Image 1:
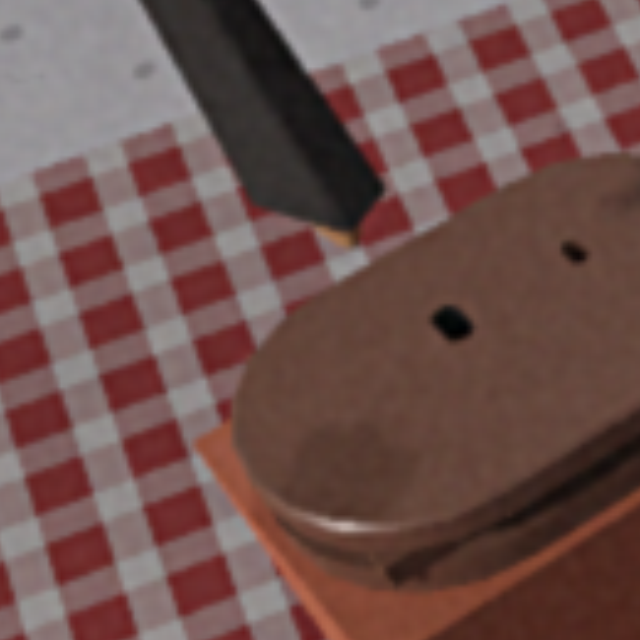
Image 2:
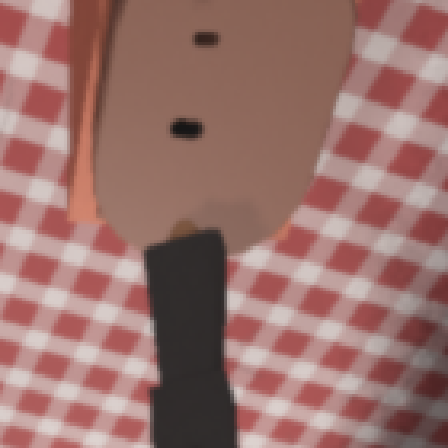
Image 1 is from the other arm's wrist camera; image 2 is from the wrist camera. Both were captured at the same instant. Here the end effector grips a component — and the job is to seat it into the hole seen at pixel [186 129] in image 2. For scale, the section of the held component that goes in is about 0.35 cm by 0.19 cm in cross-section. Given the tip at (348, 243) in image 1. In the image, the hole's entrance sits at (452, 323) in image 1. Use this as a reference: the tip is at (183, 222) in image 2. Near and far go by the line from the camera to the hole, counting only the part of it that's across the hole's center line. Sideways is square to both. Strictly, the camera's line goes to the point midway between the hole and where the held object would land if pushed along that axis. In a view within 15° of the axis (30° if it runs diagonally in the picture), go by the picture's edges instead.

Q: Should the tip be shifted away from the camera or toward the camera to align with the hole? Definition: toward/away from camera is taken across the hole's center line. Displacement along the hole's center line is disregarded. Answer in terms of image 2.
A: Toward

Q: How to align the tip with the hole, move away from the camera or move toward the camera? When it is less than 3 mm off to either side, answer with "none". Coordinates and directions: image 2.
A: Toward

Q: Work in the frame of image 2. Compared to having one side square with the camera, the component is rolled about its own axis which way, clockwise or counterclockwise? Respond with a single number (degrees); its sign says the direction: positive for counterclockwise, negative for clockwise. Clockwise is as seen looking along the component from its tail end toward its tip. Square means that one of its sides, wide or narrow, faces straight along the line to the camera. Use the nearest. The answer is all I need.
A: +11.6

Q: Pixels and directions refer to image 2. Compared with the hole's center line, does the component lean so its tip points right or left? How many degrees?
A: 0.0 degrees

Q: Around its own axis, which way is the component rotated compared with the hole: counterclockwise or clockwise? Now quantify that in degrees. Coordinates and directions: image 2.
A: Counterclockwise, 25.7 degrees

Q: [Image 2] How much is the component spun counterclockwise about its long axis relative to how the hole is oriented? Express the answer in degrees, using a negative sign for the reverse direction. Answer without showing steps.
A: +25.7

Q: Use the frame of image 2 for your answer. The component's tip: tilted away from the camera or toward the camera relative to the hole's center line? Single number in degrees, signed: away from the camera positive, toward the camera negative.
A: -2.5
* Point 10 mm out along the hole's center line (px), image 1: (404, 230)
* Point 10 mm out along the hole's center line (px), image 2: (189, 184)
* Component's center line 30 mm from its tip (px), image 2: (194, 422)
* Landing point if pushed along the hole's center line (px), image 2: (180, 158)
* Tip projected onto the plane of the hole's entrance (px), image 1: (407, 350)

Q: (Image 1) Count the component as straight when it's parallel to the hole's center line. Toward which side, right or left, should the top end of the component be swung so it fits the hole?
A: right
